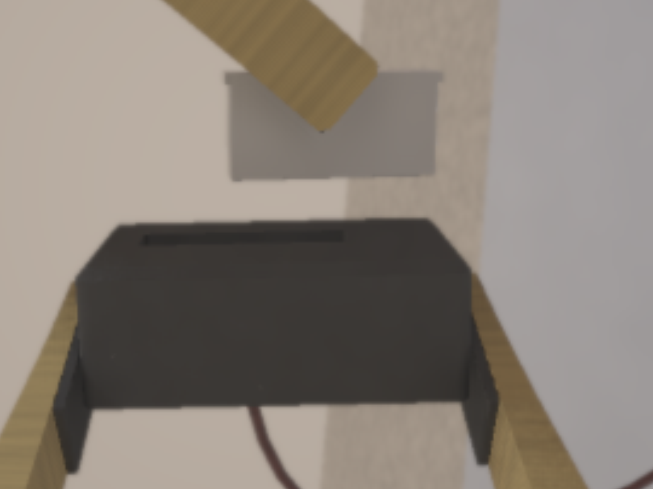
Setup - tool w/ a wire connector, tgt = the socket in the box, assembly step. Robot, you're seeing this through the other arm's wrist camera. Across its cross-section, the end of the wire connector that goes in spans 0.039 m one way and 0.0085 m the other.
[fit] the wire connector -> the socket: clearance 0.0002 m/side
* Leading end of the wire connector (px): (330, 174)
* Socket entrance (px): (244, 237)
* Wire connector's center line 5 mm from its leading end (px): (330, 148)
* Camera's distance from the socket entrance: 15.8 cm
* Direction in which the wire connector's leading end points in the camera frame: [0.00, 0.98, 0.19]
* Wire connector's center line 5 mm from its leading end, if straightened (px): (330, 148)
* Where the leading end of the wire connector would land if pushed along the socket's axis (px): (330, 233)
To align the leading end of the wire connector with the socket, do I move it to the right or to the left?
Left
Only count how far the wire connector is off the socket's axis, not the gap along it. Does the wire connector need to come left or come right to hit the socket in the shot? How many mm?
Left, 17 mm
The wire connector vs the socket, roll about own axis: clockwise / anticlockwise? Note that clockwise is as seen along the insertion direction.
Anticlockwise
